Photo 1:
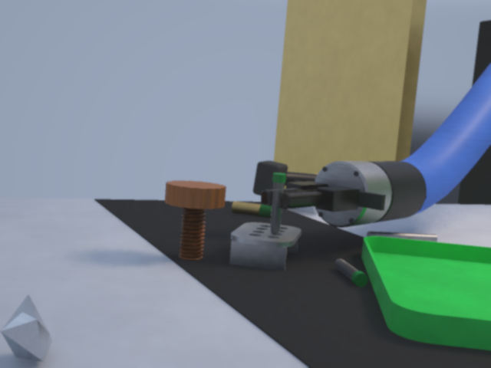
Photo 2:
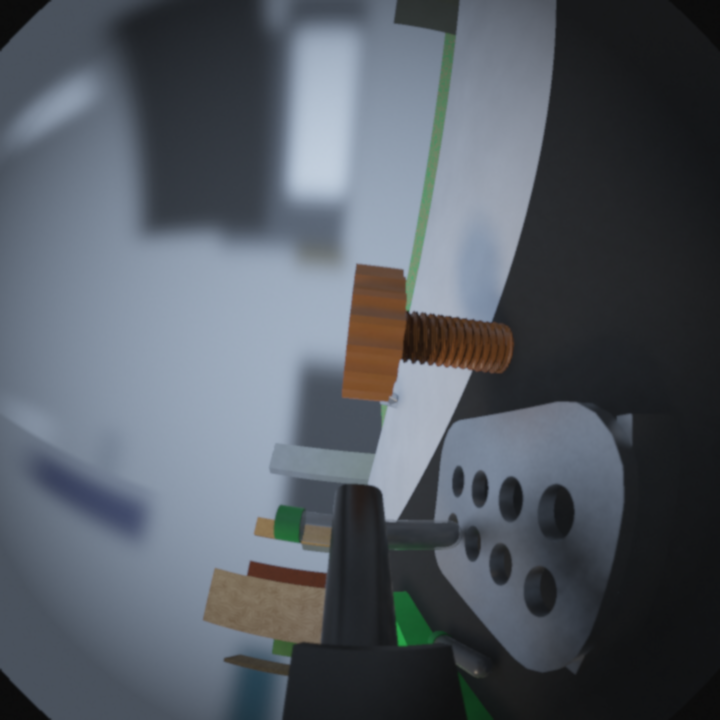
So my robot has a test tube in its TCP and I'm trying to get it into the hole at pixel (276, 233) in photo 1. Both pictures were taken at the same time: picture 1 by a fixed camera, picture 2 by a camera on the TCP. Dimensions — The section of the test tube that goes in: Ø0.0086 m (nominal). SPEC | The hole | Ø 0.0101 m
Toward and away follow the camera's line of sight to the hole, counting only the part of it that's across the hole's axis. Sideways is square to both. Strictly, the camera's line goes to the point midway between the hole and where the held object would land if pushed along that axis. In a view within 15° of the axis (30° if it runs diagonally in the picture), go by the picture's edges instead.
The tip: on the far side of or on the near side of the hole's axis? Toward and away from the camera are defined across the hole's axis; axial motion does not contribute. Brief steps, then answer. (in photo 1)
Photo 1: tip at [274, 235], hole at [276, 233]
Photo 2: tip at [461, 534], hole at [472, 543]
Let g be the gap along the axis, d the offset away from photo 1's camera, and s the offset to the right in photo 1
s ≈ -1.5 mm
In photo 1 it looks -1.2 mm out along the axis: 0.98 g + 0.19 d = -1.2
In photo 2 it looks 3.1 mm out along the axis: 0.9 g - 0.42 d + 0.09 s = 3.1
Solving: g = 0.2 mm, d = -7.3 mm
So: near side
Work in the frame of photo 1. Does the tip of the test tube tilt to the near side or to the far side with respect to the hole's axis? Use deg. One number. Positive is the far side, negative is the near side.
+3
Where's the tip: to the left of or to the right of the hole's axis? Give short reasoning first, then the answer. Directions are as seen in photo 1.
Tip at [274, 235], hole at [276, 233]
Gap along the axis ≈ 0.2 mm
Pushed straight in, it lands at [274, 235]
Its miss has a component of 1.8 px left
Scale that way ≈ 1.22 px/mm
Offset = 1.8 / 1.22 = 1.5 mm
So: left
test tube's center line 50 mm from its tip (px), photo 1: [279, 174]
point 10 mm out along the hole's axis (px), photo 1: [277, 222]
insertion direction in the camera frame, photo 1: [-0.08, 0.99, 0.11]
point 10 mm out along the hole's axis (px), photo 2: [436, 546]
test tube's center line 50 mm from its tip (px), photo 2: [281, 522]
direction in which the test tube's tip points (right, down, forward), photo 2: [1.00, 0.09, -0.02]
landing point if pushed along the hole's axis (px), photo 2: [461, 534]
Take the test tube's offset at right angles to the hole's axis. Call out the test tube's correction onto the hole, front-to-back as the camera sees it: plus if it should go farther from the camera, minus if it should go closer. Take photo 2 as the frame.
-7.0 mm
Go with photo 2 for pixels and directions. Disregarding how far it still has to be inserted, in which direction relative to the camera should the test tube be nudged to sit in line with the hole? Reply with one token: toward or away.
toward
